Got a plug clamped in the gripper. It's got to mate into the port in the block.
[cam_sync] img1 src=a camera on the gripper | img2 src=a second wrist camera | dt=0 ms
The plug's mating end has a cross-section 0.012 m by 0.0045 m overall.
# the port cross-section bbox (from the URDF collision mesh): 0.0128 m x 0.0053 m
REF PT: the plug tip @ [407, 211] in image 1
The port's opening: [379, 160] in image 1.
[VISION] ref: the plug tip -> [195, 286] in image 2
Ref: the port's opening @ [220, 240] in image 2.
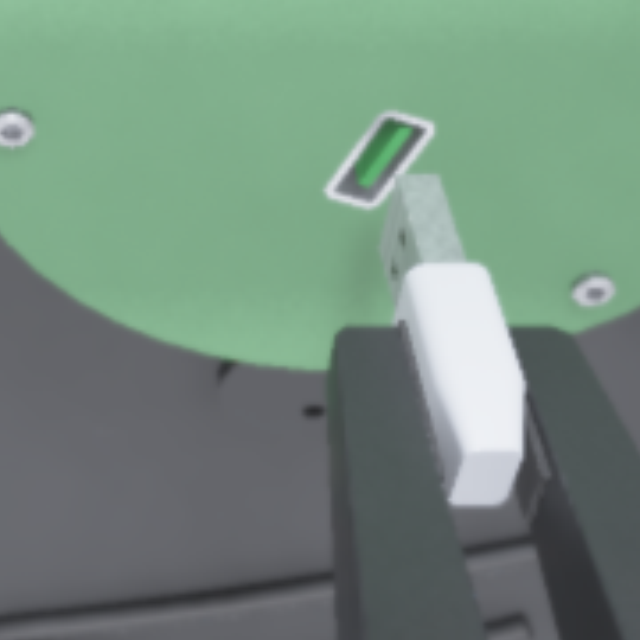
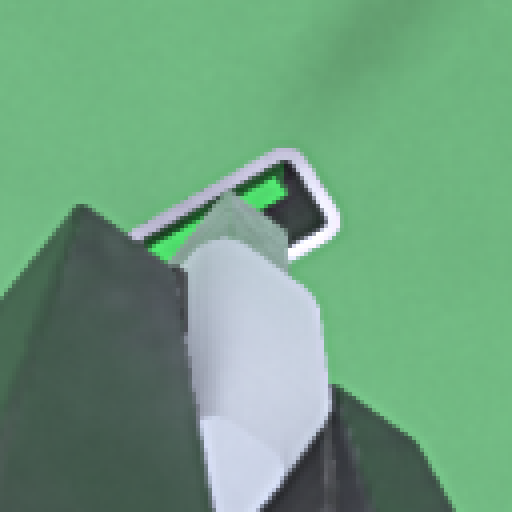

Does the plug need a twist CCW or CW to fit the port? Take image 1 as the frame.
It needs a 21° twist CW.
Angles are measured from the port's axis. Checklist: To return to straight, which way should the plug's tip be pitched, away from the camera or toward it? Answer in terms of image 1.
The tip should be pitched 2° away from the camera.
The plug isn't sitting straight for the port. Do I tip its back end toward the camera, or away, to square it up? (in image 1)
Toward
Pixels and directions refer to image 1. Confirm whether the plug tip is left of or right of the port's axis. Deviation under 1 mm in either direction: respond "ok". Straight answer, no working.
Right
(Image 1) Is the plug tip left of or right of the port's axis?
Right
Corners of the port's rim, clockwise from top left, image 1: [386, 115], [429, 128], [371, 203], [330, 192]
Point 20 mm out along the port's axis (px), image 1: [418, 307]
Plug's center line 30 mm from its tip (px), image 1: [484, 474]
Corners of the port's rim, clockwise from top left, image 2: [110, 255], [288, 155], [331, 224], [155, 322]
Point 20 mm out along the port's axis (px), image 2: [222, 373]
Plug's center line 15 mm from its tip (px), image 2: [194, 382]
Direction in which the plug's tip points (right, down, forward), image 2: [0.00, -0.37, 0.93]
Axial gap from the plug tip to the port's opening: 8.0 mm
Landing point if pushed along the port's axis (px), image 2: [196, 237]
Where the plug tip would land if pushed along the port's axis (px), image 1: [392, 155]
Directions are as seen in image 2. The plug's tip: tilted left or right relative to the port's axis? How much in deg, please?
0°
